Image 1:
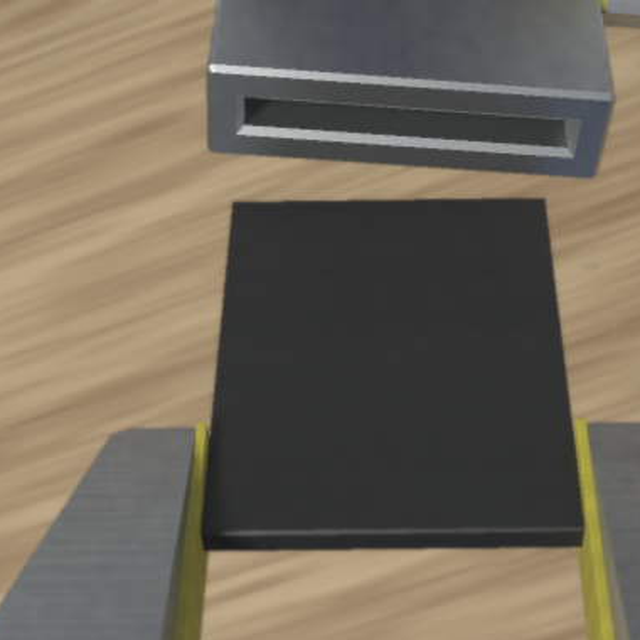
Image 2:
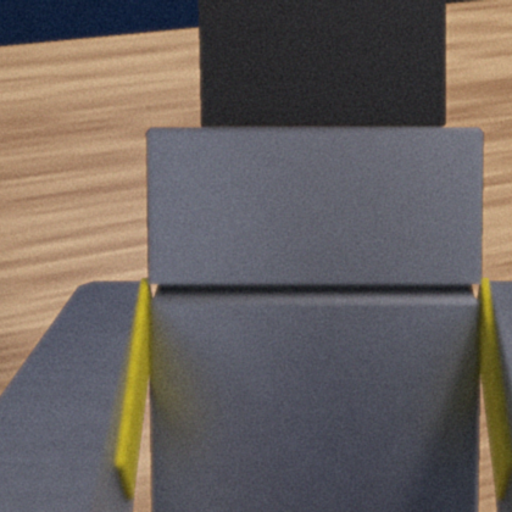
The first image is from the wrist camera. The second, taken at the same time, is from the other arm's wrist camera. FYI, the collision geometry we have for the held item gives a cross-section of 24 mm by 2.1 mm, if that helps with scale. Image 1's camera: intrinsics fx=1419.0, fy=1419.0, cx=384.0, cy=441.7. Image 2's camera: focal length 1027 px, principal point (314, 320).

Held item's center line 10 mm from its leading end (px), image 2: (322, 23)
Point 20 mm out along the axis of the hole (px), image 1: (410, 316)
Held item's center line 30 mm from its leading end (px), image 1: (392, 516)
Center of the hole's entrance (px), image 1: (408, 127)
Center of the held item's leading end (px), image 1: (388, 208)
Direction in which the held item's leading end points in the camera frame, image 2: [0.01, 1.00, 0.08]
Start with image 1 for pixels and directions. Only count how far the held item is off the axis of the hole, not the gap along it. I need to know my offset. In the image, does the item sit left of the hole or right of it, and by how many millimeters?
Left of it, 1.5 mm
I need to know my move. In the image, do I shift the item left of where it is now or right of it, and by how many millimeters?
Right of it, 1.5 mm
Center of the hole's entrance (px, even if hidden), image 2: (314, 131)
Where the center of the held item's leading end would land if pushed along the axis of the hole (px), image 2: (323, 138)
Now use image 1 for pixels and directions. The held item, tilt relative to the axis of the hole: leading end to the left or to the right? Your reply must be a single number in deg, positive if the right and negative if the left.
-1
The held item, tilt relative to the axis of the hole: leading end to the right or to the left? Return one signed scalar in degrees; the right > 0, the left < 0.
-1
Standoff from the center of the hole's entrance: 1.1 mm
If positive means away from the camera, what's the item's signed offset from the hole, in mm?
+6.8 mm
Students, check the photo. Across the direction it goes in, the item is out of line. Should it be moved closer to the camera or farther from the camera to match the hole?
Closer
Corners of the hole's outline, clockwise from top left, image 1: (243, 101), (574, 124), (568, 152), (243, 129)
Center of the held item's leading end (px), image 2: (323, 127)
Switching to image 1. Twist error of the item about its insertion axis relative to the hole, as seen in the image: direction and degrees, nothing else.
counterclockwise 5°
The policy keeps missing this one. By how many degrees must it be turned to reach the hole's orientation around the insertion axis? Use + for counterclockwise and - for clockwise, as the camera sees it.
-5°
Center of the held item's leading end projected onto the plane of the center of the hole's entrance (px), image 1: (388, 199)
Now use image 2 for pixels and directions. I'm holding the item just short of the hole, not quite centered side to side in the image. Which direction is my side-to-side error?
Rightward.
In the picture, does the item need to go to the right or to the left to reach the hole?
It needs to go to the left.
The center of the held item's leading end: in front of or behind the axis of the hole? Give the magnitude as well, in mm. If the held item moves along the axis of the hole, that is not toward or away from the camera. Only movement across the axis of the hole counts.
Behind, 6.9 mm
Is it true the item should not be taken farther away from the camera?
Yes
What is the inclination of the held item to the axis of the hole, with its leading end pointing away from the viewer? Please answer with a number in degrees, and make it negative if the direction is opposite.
0
